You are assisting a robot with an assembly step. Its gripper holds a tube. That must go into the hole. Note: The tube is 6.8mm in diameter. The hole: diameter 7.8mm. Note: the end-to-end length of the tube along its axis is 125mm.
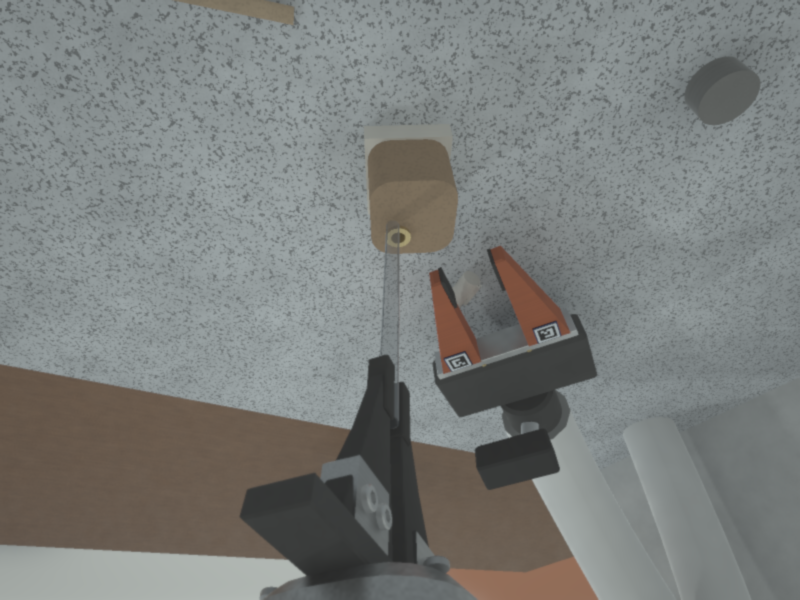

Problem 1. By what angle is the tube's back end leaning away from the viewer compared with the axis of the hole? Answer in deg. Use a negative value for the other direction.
-13
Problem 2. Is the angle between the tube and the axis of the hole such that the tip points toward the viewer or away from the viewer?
away
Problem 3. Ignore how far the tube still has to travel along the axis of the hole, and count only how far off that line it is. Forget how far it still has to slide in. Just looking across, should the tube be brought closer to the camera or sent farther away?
farther away
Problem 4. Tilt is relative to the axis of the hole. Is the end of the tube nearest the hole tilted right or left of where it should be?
right
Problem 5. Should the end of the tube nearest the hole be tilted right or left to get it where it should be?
left
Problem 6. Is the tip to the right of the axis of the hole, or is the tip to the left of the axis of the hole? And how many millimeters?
left, 2 mm
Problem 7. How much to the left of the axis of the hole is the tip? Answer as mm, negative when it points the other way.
2
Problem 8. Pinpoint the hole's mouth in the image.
(398, 238)
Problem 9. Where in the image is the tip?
(392, 226)
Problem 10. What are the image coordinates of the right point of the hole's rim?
(405, 237)
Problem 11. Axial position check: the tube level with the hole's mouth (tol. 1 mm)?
yes
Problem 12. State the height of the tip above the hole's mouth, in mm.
1 mm
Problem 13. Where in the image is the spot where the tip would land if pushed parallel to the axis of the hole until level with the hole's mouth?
(392, 225)
